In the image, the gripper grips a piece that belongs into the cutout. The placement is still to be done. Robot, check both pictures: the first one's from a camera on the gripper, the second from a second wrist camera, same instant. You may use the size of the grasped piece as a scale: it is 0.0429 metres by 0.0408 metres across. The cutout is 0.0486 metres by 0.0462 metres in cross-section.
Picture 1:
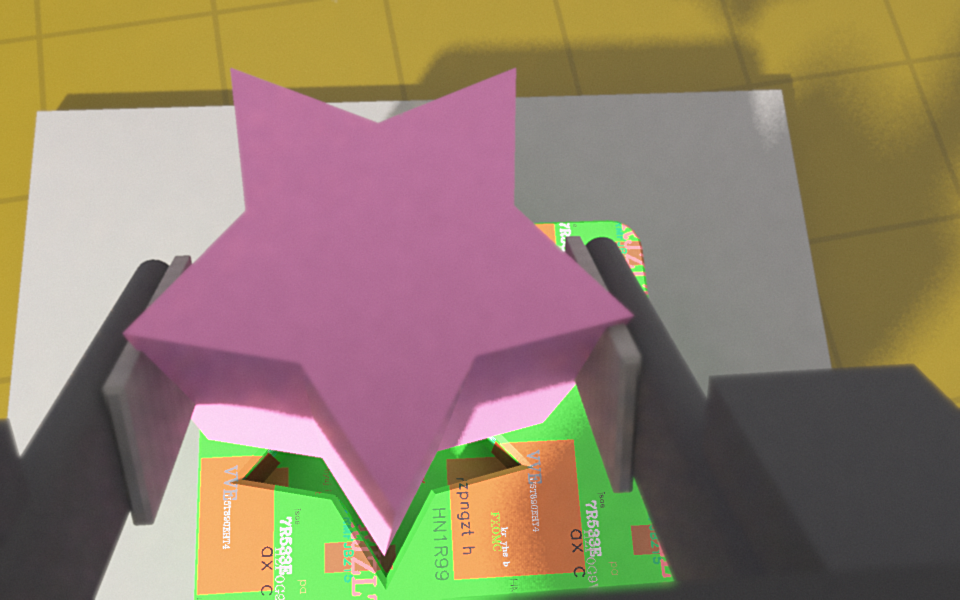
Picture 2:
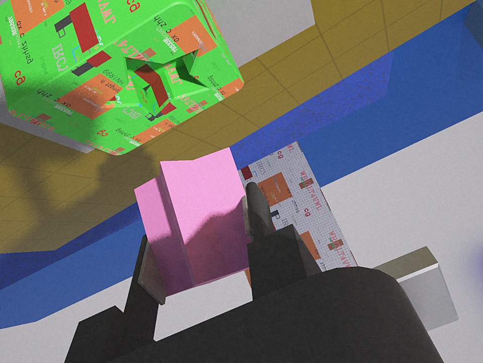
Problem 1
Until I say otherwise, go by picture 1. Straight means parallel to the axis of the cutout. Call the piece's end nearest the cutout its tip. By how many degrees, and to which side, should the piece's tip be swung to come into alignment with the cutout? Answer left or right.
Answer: 4 degrees, right
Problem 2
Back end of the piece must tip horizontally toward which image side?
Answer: Left
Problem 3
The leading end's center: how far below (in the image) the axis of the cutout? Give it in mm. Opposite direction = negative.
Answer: 1.2
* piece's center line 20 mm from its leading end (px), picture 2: (202, 218)
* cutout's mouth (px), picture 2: (160, 86)
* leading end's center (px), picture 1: (377, 378)
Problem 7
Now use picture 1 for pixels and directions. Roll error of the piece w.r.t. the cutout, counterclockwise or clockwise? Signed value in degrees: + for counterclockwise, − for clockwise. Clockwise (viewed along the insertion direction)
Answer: 1
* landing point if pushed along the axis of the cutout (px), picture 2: (155, 87)
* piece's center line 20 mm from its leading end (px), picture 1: (379, 331)
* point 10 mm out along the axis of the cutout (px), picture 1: (378, 415)
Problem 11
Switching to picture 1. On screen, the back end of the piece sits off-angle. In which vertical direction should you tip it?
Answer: Down
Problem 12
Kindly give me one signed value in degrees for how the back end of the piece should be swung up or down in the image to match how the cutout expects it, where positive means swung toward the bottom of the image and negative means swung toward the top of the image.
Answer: +2°
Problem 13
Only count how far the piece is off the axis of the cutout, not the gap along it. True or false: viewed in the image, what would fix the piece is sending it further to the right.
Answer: False
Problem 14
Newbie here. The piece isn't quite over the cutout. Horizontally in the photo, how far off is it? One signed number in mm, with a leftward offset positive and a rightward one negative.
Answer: -1.7 mm
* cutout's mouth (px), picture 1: (381, 426)
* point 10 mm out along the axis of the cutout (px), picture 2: (167, 105)
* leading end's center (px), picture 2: (187, 172)
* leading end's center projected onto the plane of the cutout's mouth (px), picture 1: (390, 432)
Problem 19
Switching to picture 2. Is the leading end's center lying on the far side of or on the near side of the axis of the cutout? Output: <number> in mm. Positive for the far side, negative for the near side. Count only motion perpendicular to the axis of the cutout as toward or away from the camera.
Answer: -0.7
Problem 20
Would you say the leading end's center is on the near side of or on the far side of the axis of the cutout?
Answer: near side
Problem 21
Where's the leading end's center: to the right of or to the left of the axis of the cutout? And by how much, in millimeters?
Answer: 1.9 mm left
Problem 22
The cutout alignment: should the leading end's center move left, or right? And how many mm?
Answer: 1.9 mm right
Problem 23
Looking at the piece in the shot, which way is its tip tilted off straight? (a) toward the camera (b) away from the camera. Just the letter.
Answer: a
